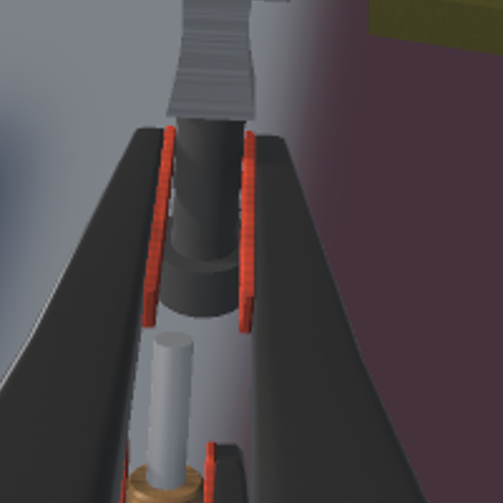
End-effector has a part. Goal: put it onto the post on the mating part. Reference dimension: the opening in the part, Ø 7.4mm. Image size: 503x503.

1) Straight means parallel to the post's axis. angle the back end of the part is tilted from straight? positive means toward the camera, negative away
+20°
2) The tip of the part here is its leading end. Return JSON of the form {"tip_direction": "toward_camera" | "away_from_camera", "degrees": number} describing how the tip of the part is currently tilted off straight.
{"tip_direction": "away_from_camera", "degrees": 20}
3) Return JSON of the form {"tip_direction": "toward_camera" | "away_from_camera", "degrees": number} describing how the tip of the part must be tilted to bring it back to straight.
{"tip_direction": "toward_camera", "degrees": 20}
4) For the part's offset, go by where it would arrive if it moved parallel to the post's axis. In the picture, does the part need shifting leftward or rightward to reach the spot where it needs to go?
It needs shifting leftward.
